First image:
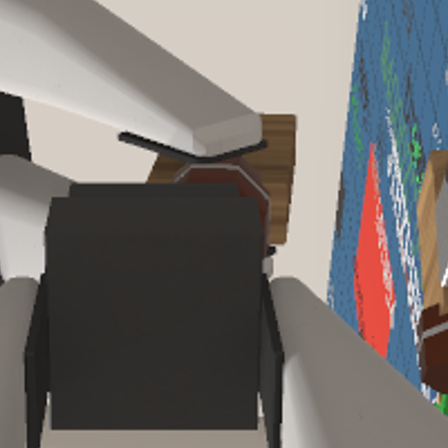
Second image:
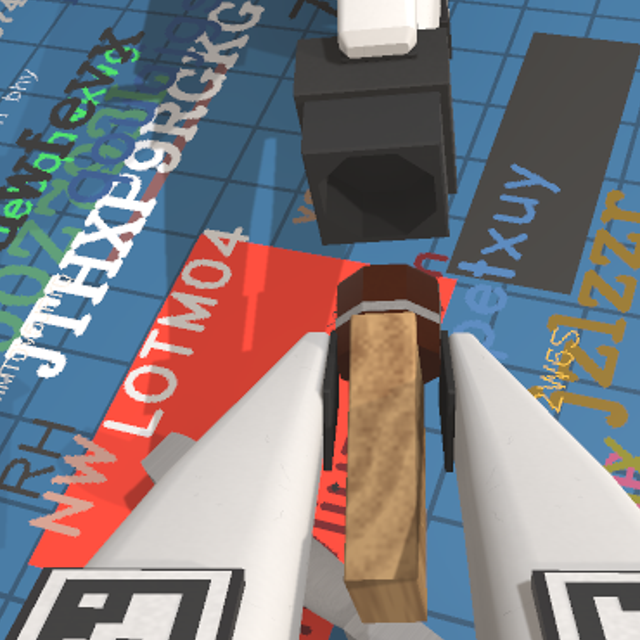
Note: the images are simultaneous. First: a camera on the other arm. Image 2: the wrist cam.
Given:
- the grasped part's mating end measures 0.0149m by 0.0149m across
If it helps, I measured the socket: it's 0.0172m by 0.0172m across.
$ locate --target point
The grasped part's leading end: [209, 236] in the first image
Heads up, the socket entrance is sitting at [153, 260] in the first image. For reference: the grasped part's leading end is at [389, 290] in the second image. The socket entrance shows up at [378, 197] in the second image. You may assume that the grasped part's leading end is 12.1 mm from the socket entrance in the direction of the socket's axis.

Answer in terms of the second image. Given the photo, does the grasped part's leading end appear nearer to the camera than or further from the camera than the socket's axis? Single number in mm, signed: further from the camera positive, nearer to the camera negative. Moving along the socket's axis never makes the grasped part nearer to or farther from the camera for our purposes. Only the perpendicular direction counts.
7.3
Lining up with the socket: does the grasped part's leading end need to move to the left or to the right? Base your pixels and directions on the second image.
left
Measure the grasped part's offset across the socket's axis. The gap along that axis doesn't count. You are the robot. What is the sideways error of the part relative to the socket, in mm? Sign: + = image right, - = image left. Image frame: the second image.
+1.8 mm
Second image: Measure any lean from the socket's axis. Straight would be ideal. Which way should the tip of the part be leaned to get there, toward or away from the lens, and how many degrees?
Away from the lens, 7°
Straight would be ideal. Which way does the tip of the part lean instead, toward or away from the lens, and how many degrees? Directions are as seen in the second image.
Toward the lens, 7°
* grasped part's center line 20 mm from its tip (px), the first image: [222, 190]
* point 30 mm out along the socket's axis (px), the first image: [153, 189]
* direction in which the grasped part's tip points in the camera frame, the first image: [-0.13, 0.38, -0.92]
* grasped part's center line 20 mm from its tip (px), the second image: [389, 411]
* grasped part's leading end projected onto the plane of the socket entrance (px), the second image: [390, 231]
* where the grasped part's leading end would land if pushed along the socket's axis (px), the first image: [213, 267]
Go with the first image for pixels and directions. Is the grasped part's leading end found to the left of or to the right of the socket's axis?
right
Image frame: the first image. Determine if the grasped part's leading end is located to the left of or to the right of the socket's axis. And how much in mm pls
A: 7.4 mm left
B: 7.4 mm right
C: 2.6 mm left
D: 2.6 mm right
B
